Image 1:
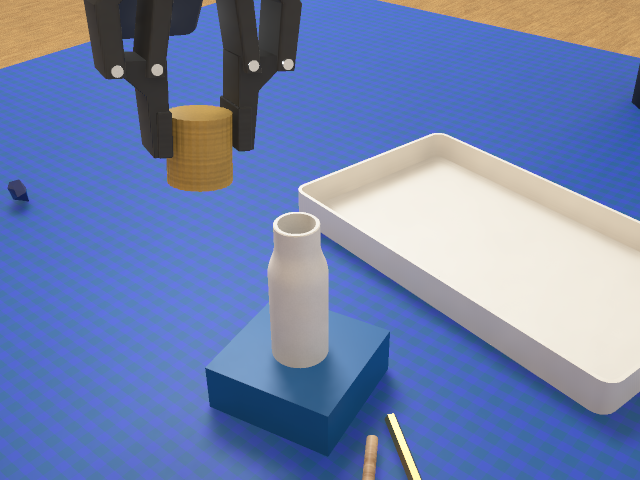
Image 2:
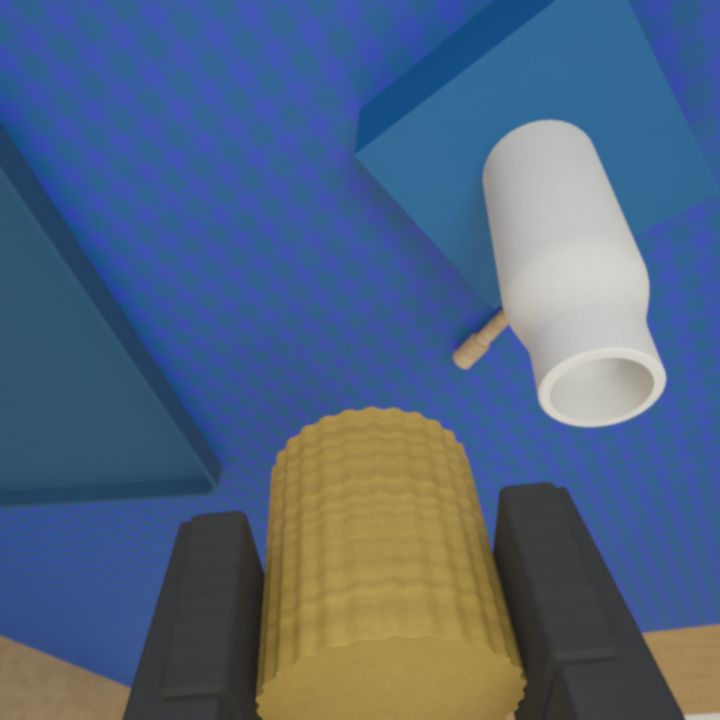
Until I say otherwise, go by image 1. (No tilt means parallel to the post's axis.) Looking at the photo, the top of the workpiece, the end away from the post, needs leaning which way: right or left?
left
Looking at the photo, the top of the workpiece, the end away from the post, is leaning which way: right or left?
right
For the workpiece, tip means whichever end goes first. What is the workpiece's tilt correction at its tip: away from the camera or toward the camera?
The tip needs 10° away from the camera.
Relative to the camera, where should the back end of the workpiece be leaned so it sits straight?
Toward the camera
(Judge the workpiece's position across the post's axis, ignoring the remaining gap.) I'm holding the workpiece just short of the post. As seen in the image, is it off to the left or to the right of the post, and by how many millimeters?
To the left, 41.0 mm
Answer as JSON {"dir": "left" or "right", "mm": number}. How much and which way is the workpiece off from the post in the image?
{"dir": "left", "mm": 41.0}
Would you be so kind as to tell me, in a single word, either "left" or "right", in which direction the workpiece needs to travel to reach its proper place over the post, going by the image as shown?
right
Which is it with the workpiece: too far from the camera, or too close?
Too close to the camera, 1.6 mm.
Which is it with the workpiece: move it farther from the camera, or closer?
Move it farther from the camera, 1.6 mm.
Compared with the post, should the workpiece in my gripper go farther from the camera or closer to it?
It should go farther from the camera.
